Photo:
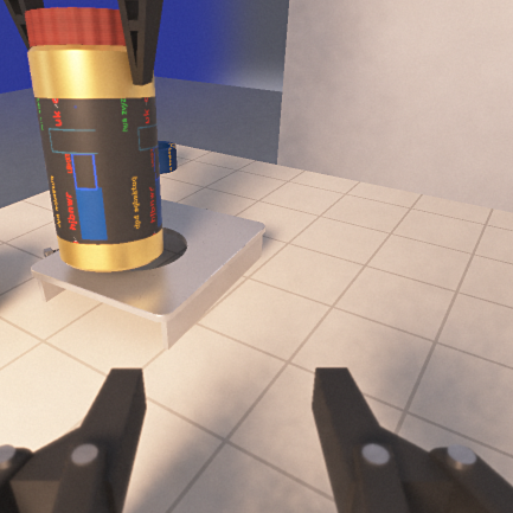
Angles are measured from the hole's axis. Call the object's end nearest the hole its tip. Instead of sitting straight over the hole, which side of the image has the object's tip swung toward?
Left

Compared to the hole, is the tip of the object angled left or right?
Left.

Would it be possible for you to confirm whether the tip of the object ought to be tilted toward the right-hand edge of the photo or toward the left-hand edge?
It ought to be tilted toward the right-hand edge.

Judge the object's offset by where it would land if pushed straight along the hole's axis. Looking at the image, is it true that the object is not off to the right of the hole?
Yes

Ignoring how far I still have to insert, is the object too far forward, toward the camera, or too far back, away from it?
It's too far forward.

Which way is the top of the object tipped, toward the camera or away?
away

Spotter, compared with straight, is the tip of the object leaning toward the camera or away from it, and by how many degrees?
Toward the camera, 8°
